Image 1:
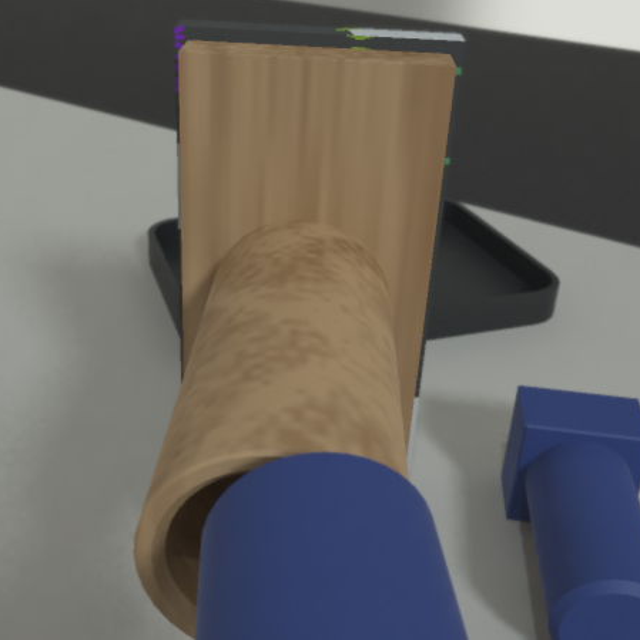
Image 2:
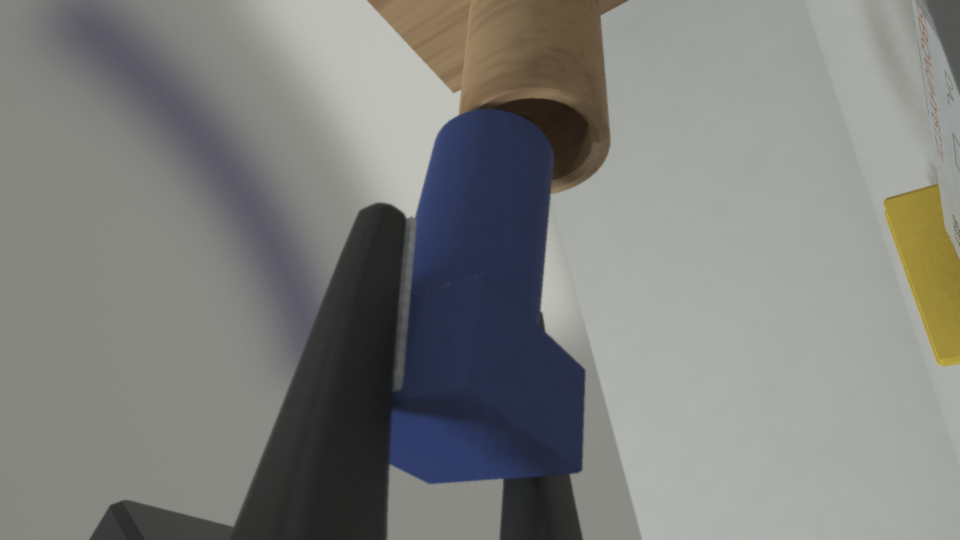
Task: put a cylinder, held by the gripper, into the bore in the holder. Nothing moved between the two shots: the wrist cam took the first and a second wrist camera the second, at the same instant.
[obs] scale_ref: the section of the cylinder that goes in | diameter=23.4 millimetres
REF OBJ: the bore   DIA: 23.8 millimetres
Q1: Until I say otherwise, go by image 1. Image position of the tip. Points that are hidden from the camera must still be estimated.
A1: [317, 535]

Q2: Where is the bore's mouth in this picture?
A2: [273, 566]

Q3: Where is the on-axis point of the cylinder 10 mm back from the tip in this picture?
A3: [326, 613]

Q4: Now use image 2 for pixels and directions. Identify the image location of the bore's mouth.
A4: [532, 148]

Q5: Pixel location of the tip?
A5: [494, 151]

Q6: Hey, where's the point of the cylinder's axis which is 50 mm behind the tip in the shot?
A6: [453, 386]

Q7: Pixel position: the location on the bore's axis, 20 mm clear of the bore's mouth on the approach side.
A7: [531, 232]

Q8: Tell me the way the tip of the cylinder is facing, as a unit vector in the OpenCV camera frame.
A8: [0.13, -0.80, 0.58]

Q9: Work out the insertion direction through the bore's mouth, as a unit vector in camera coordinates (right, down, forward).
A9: [0.05, -0.85, 0.52]

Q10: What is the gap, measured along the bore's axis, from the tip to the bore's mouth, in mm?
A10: 1.2 mm

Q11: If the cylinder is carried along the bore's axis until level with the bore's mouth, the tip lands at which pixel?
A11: [494, 147]

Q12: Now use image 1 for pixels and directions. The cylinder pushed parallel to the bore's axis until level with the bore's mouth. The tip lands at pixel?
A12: [317, 526]

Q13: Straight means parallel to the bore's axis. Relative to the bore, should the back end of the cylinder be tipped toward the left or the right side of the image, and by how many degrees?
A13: Toward the left side, 6 degrees

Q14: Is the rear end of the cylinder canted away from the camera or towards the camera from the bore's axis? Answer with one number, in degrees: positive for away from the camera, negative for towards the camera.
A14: -1

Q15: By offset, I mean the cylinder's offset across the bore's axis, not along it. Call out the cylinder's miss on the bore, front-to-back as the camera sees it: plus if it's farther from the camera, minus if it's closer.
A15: -6.1 mm

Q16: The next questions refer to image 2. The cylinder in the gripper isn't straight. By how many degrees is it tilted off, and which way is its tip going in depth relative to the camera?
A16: 4°, tip away from the camera

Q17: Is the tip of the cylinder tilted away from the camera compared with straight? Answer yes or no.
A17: yes
